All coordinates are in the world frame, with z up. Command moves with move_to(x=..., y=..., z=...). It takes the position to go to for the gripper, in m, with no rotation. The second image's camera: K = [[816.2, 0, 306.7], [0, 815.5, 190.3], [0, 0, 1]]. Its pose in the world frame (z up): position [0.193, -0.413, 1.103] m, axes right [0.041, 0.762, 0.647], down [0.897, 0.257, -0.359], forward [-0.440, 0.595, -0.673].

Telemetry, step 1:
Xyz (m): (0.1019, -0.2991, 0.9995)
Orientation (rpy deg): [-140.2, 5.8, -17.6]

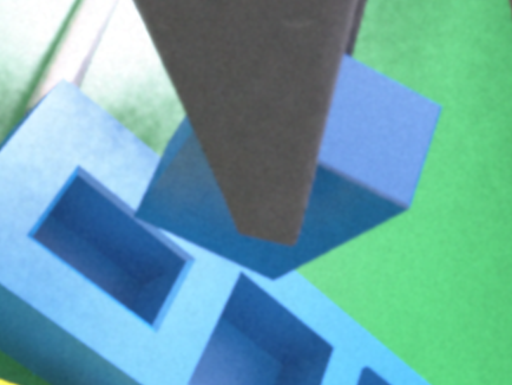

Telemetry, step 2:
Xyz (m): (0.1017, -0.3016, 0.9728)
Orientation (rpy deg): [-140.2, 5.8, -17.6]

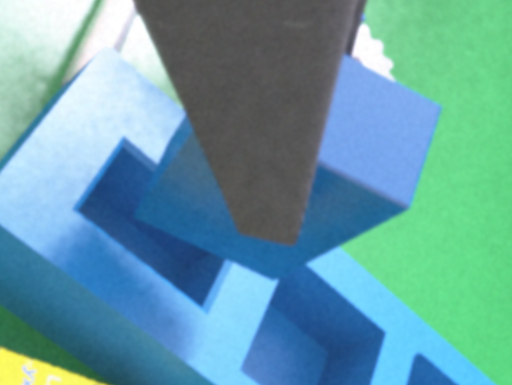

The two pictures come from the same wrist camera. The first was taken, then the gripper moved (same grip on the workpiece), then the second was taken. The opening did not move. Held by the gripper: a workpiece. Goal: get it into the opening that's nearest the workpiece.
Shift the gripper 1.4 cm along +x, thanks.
move_to(x=0.1157, y=-0.3016, z=0.9728)
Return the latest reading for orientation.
[-140.2, 5.8, -17.6]
